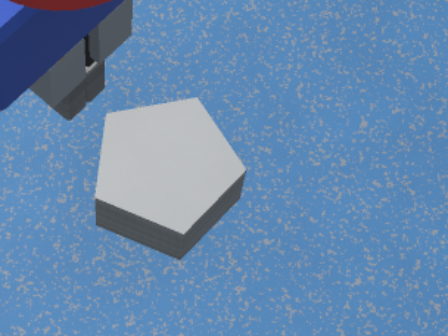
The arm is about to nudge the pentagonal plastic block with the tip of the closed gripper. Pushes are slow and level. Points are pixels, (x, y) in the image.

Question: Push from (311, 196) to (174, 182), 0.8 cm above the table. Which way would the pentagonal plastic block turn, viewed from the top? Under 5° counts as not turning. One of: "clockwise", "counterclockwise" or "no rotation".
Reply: no rotation
